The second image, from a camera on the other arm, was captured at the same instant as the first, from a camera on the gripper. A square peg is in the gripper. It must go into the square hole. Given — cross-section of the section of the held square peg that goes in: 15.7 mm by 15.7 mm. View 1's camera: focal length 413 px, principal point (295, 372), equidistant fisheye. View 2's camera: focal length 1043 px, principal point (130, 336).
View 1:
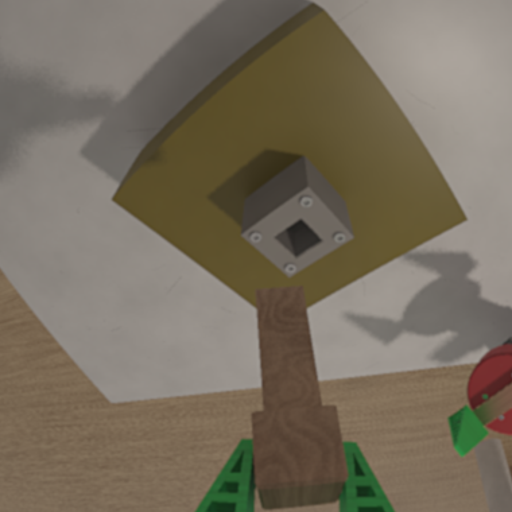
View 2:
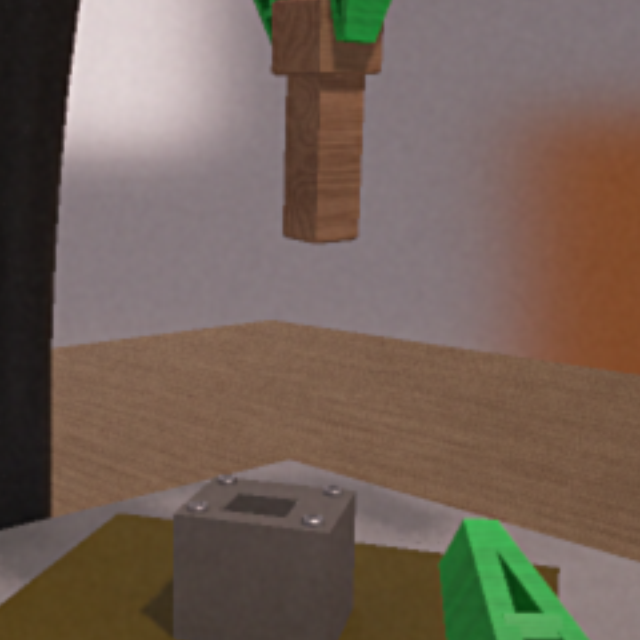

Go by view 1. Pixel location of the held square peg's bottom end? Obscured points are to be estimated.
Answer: (279, 301)
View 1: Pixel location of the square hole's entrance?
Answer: (298, 239)
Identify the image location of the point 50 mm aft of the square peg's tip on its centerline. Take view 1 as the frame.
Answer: (294, 434)
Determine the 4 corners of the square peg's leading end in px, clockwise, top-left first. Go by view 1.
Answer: (258, 288), (299, 286), (298, 312), (260, 315)
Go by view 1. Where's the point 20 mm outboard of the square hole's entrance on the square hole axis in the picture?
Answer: (299, 263)
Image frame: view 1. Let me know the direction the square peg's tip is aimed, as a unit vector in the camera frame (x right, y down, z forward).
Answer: [-0.10, -0.83, 0.54]
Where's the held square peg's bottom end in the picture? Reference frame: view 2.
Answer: (320, 239)
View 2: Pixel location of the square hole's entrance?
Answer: (260, 503)
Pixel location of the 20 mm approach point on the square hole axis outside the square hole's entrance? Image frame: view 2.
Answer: (261, 435)
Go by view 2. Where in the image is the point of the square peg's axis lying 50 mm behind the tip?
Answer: (325, 64)
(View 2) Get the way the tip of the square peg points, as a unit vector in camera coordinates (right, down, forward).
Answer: [0.01, 0.97, 0.24]
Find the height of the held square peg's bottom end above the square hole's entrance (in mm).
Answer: 74 mm
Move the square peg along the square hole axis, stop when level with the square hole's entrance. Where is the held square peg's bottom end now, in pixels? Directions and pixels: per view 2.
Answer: (315, 480)
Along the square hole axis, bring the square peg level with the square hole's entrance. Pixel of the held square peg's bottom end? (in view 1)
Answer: (278, 194)
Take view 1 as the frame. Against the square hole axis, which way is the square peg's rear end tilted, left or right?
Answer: right
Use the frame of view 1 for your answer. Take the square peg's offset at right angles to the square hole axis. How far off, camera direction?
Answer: 28 mm too close to the camera.
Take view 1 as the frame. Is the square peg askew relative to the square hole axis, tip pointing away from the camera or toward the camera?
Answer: toward
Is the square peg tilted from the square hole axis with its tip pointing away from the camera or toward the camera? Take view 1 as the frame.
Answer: toward
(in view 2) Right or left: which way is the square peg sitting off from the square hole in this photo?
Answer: right
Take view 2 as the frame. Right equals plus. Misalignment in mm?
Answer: 16 mm
